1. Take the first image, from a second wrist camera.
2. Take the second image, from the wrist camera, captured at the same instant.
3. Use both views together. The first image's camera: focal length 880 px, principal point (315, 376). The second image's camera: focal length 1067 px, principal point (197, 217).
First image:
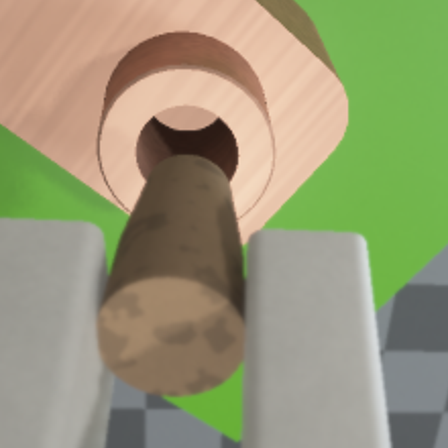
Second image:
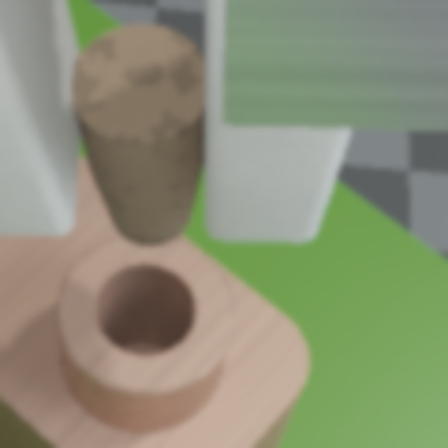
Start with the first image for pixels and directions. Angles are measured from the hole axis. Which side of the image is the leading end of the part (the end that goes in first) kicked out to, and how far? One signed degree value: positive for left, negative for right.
-4°
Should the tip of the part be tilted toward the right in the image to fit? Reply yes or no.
no
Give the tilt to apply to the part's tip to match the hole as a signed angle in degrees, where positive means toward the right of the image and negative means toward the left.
-4°
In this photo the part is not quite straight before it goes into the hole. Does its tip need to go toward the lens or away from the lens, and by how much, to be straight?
Away from the lens, 4°
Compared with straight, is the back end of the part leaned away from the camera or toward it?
Away from the camera
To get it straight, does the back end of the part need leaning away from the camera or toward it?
Toward the camera
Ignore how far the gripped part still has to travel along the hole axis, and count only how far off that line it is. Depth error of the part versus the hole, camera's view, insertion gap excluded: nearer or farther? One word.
nearer
